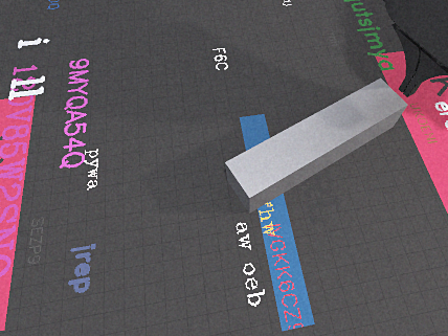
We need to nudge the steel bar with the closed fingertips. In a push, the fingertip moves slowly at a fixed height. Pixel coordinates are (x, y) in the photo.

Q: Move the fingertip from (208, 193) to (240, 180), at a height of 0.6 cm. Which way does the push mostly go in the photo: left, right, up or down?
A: right

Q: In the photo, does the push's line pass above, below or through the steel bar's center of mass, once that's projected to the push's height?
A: Through it

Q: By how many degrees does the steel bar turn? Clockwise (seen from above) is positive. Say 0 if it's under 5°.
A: 0
